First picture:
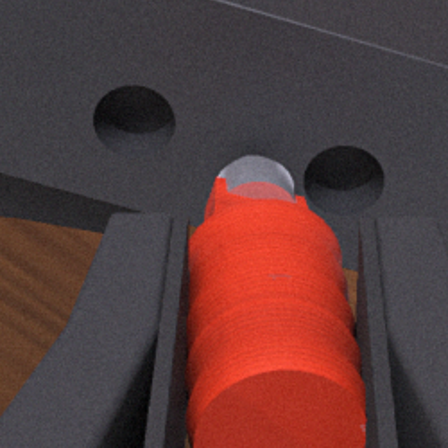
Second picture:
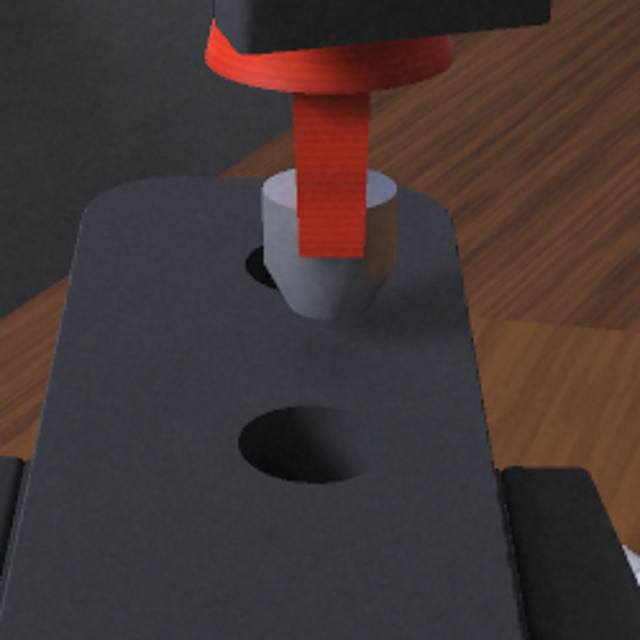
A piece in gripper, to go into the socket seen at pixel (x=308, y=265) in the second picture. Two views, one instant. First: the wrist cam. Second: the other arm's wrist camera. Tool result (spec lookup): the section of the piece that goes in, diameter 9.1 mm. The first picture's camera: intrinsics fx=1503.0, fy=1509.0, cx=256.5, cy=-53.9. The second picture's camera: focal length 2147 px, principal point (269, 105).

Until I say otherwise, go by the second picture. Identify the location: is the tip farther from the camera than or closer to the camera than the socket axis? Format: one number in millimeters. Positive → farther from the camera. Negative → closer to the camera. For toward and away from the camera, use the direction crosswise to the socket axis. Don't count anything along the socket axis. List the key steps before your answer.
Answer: The second picture: tip at (330, 303), socket at (308, 265)
The first picture: tip at (252, 177), socket at (343, 181)
Let g be the gap along the axis, d the offset away from the second picture's camera, and s the offset to the right in the second picture
s ≈ 1.6 mm
In the second picture it looks -2.6 mm out along the axis: 0.89 g + 0.45 d = -2.6
In the first picture it looks -10.4 mm across the axis (right is positive): 0.92 d - 0.4 s = -10.4
Solving: g = 2.4 mm, d = -10.6 mm
So: -10.6
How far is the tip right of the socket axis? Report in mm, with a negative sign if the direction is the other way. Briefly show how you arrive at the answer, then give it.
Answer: Tip at (330, 303), socket at (308, 265)
Gap along the axis ≈ 2.4 mm
Pushed straight in, it lands at (329, 334)
Its miss has a component of 22.9 px right
Scale that way ≈ 13.93 px/mm
Offset = 22.9 / 13.93 = 1.6 mm
So: 1.6
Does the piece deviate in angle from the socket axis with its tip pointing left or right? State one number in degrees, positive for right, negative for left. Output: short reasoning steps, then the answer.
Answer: Tip at (330, 303)
10 mm back along its center line: (329, 166)
If it were straight, that would be at (334, 170)
The difference has a component of 4.6 px left
At about 14.83 px/mm, that's 4.6 / 14.83 = 0.3 mm
Its back end leans asin(0.3 / 10) = 2° that way, so its tip points right
So: 2
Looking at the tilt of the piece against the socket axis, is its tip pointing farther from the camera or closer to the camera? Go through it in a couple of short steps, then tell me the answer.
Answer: If it were straight, the piece would be seen about 62° from end-on
It's seen about 67° from end-on
Its back end leans 67 - 62 = 5° farther from the camera, so its tip points closer to the camera
So: closer
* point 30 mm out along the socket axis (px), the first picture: (355, 345)
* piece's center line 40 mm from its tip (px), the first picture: (278, 412)
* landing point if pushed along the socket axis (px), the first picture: (252, 165)
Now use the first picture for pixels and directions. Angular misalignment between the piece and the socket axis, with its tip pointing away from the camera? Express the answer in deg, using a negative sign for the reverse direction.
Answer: 0
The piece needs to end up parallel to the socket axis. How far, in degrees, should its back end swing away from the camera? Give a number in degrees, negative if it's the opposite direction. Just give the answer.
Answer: 0
